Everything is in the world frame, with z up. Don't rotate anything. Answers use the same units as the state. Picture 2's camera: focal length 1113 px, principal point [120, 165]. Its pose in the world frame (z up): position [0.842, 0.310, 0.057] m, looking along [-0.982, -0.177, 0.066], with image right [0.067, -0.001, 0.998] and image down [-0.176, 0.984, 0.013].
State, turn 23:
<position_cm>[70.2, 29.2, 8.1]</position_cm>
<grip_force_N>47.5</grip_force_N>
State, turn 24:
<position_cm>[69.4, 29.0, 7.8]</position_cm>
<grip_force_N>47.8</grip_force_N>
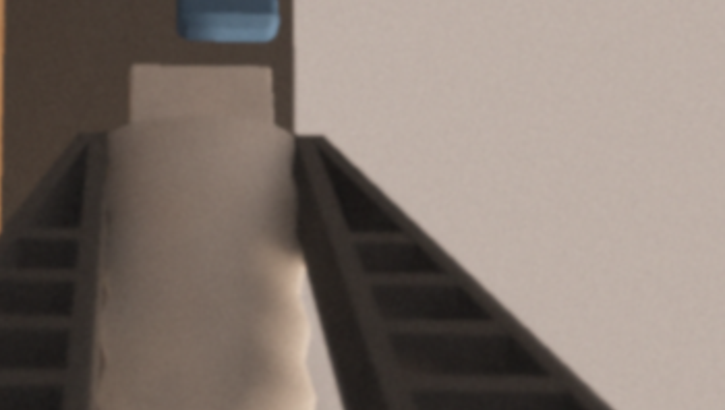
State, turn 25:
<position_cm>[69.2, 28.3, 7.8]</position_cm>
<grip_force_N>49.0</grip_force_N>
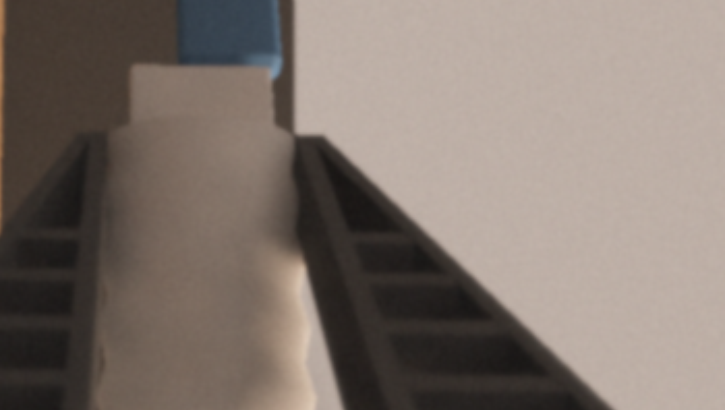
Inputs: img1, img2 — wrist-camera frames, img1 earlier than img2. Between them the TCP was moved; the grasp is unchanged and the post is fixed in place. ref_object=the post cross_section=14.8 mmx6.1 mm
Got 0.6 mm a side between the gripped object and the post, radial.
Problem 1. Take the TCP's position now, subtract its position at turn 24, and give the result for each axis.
[-0.2, -0.7, 0.0]
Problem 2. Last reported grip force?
49.0 N
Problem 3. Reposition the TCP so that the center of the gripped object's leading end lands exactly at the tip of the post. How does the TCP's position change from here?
[0.0, -0.2, 0.5]
